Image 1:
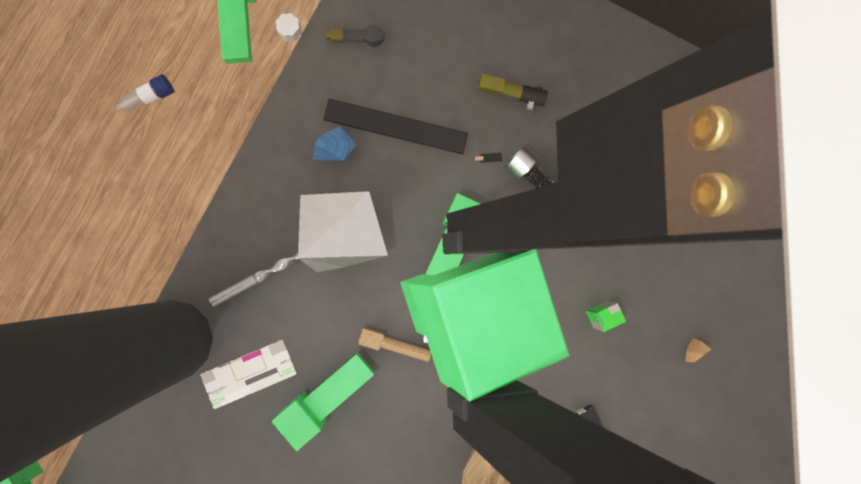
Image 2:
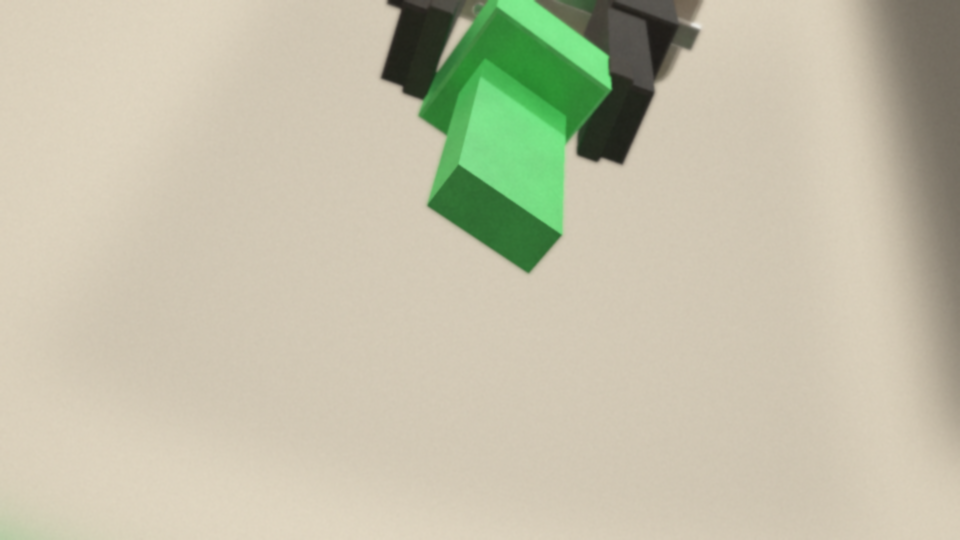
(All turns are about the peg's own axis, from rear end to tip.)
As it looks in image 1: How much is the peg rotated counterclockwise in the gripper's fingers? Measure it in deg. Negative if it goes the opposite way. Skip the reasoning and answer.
17
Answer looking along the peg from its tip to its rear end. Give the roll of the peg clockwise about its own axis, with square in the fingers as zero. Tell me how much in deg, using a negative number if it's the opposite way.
17
